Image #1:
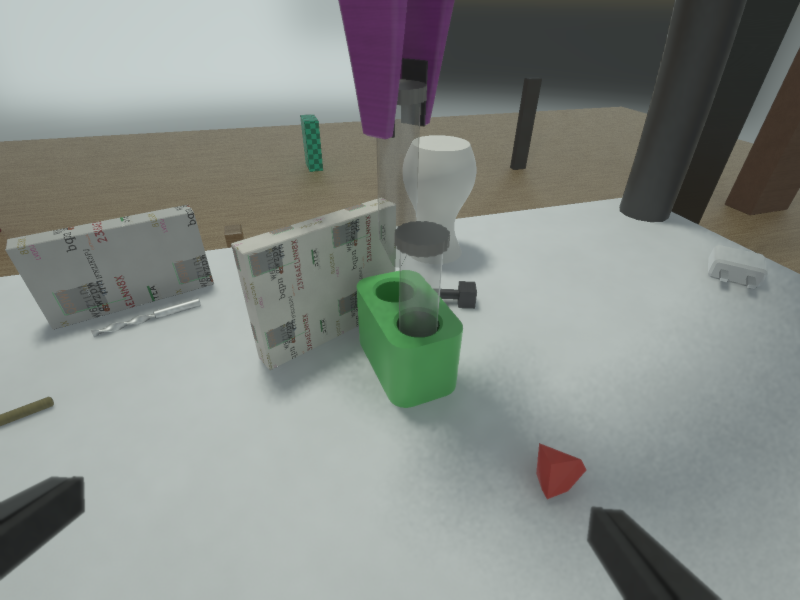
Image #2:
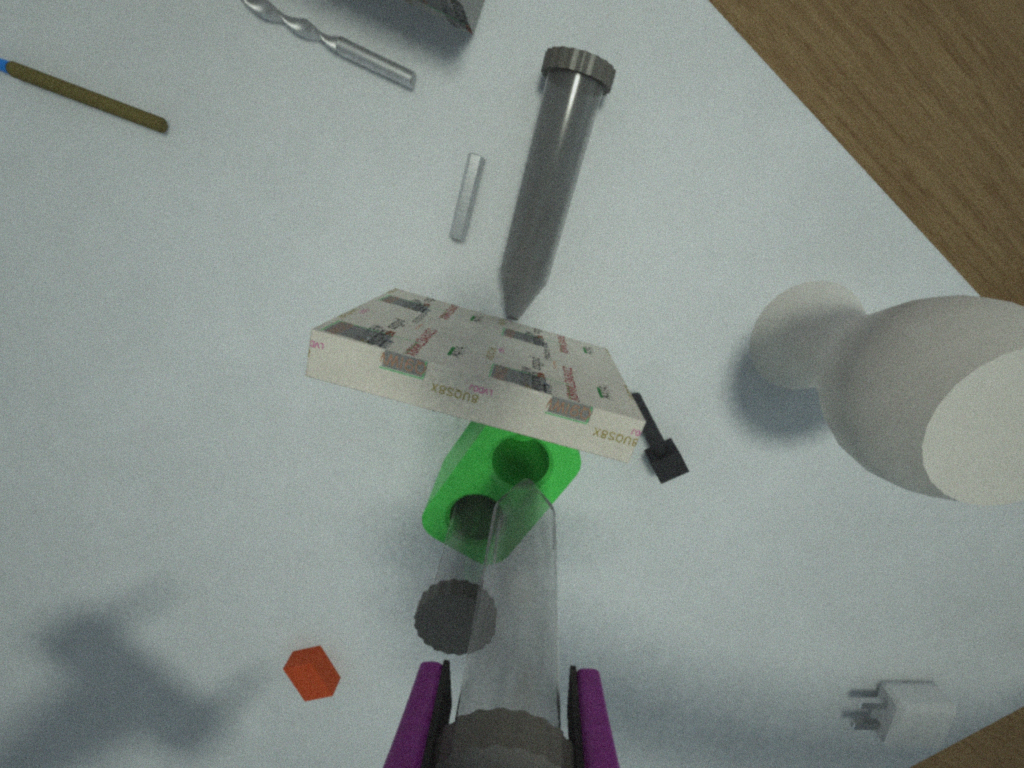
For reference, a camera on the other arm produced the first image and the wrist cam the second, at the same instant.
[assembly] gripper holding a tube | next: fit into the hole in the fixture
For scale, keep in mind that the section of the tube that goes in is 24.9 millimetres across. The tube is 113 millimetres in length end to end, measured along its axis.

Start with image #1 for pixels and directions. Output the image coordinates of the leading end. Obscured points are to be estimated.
(397, 265)
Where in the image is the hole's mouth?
(394, 289)
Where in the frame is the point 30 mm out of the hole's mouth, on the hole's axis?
(395, 252)
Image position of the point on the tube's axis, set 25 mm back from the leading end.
(397, 232)
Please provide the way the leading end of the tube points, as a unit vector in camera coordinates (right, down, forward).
[-0.01, 0.80, 0.60]
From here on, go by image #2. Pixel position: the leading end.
(526, 484)
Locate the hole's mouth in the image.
(520, 464)
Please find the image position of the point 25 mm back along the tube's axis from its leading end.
(523, 520)
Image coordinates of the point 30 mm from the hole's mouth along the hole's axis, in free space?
(517, 500)
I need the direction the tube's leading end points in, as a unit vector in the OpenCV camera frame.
[0.06, -0.35, 0.93]
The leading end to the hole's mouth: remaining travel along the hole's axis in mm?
18.2 mm
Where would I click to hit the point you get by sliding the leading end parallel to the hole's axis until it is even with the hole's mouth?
(527, 463)
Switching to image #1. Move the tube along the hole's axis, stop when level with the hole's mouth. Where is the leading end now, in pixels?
(397, 287)
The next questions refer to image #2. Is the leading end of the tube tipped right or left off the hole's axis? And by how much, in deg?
1 degree right
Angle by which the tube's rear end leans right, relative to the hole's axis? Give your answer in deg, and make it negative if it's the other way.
-1
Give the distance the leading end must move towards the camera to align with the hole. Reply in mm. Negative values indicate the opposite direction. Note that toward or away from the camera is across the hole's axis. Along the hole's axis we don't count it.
-0.6
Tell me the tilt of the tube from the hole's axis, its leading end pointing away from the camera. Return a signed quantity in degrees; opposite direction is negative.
-1
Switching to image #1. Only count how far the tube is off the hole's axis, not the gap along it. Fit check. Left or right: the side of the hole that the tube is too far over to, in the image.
Right
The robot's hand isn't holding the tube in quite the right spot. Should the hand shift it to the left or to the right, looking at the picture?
It should shift it to the left.
